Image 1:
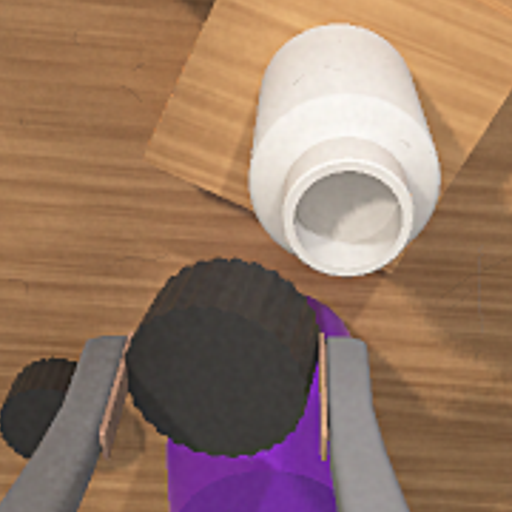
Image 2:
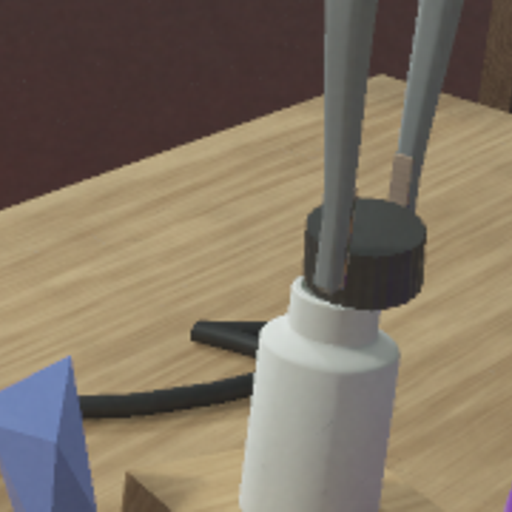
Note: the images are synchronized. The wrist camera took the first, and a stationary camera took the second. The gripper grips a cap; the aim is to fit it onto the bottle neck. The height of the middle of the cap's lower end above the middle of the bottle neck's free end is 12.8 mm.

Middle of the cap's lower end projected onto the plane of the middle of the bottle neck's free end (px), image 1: (240, 292)
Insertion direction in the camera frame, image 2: [-0.11, 0.97, 0.20]
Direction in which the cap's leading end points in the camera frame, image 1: [0.16, -0.49, 0.86]
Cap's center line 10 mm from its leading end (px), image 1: (221, 368)
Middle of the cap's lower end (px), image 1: (236, 332)
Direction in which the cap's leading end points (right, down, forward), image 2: [-0.02, 0.94, 0.34]
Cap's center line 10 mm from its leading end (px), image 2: (365, 242)
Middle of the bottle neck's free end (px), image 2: (337, 289)
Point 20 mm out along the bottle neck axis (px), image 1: (353, 281)
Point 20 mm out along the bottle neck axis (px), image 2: (347, 214)
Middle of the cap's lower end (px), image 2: (362, 279)
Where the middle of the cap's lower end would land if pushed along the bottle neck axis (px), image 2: (356, 328)
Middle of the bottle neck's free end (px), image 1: (348, 221)
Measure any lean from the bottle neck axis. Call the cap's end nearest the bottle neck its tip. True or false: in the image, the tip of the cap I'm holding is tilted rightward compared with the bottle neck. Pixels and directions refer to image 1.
True
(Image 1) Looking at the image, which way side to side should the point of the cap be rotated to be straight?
Left
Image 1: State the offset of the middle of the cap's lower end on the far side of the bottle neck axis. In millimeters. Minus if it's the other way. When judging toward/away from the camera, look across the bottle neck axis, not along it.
15
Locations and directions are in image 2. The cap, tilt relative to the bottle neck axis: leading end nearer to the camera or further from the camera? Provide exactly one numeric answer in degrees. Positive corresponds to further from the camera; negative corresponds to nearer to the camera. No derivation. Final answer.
9.0
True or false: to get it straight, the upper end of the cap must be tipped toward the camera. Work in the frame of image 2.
False
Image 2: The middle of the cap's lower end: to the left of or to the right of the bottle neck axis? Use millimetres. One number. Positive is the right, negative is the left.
6
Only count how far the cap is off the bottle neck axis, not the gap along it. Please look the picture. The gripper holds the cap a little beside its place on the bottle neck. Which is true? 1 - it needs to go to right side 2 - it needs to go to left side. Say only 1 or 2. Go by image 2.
2
